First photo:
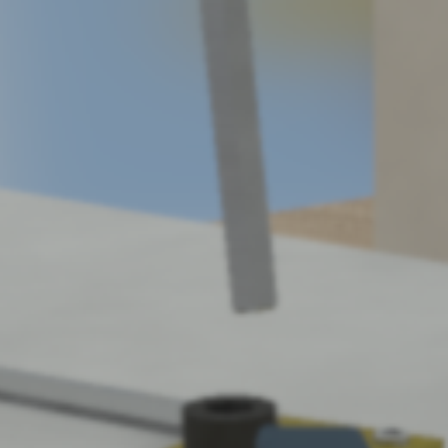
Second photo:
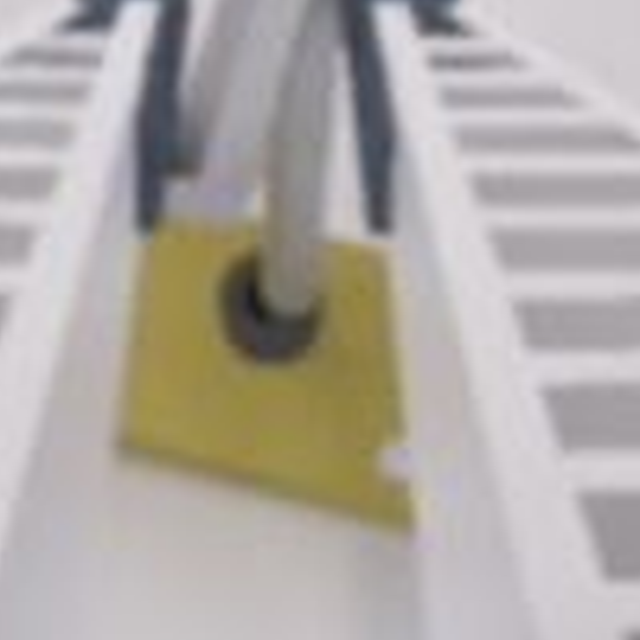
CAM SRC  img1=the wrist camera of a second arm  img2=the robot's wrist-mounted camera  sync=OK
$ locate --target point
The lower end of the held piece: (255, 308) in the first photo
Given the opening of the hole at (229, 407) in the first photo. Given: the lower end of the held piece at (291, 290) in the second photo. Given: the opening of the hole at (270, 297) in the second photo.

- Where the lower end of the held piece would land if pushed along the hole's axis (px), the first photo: (257, 403)
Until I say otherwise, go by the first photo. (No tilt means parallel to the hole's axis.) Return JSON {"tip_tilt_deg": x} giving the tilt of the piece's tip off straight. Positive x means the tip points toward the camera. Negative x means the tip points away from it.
{"tip_tilt_deg": 3}
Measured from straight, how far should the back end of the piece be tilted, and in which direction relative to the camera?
3°, toward the camera
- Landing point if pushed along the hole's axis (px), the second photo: (291, 322)
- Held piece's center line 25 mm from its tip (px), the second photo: (295, 196)
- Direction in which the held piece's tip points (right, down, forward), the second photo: [0.00, 0.56, 0.83]
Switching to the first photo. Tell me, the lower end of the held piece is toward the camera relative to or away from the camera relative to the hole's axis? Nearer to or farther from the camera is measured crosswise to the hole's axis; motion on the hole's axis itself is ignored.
Away
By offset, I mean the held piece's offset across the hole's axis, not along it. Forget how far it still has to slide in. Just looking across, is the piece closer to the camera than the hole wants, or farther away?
farther away
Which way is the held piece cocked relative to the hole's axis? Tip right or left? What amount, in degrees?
Right, 5°
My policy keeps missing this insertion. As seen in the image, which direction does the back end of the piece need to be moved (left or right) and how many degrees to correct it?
Right, 5 degrees
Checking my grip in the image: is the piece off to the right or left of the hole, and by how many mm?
Right, 3.8 mm
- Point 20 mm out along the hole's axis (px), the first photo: (225, 261)
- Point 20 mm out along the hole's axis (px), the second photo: (268, 244)
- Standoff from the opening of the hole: 13.1 mm
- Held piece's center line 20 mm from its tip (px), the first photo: (240, 159)
